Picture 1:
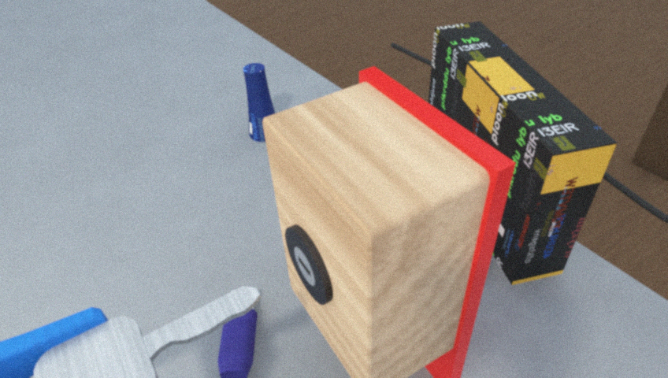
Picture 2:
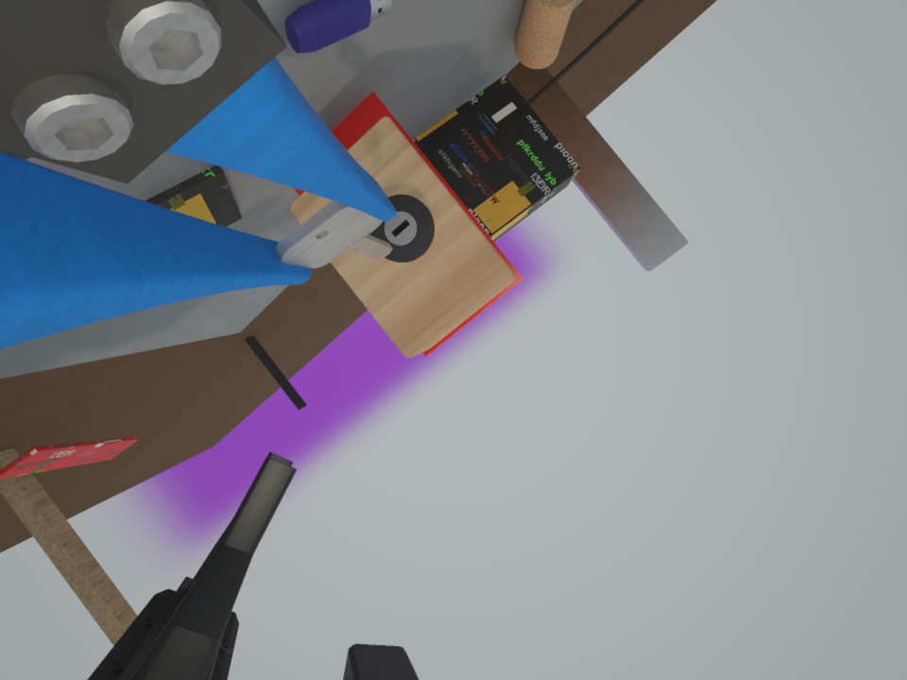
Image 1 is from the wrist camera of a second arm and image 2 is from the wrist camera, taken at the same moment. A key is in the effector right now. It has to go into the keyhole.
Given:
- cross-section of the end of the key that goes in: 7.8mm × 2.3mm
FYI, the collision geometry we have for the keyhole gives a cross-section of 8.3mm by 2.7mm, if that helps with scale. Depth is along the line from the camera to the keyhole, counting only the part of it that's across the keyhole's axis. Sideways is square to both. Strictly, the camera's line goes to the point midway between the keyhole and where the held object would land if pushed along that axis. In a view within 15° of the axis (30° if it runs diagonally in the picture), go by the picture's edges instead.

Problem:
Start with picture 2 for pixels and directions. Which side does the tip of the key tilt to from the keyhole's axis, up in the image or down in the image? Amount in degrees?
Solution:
Down, 1°
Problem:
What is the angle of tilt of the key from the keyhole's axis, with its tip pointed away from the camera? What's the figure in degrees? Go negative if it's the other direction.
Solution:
-1
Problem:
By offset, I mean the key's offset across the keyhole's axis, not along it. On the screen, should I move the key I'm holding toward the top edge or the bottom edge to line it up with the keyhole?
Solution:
top
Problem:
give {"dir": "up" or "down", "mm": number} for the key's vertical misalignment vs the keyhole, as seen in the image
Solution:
{"dir": "down", "mm": 11.1}
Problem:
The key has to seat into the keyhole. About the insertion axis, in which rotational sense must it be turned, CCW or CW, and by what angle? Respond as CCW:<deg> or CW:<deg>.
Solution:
CCW:5
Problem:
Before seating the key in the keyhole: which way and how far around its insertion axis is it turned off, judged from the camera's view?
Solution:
clockwise 5°
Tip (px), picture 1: [258, 293]
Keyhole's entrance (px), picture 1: [304, 266]
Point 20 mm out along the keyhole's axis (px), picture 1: [248, 294]
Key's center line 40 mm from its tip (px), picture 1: [120, 364]
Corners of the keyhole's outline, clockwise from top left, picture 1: [298, 255], [310, 272], [311, 277], [298, 260]
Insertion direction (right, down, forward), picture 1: [0.86, -0.38, 0.36]
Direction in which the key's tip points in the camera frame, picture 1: [0.85, -0.40, 0.34]
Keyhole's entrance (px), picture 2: [400, 228]
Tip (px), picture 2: [385, 253]
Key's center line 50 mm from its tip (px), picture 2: [326, 232]
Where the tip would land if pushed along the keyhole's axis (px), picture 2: [399, 257]
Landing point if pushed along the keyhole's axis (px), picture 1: [314, 265]
